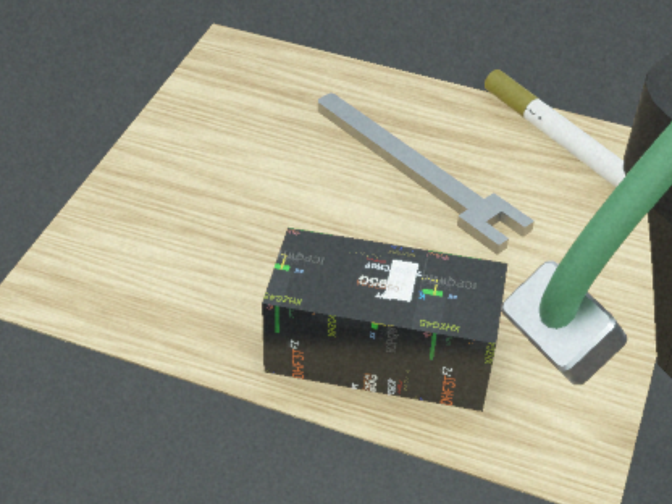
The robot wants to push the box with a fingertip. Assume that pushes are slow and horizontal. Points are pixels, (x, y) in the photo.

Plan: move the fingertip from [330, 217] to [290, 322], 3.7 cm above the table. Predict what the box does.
It slides, and turns counterclockwise by about 40° (seen from above).
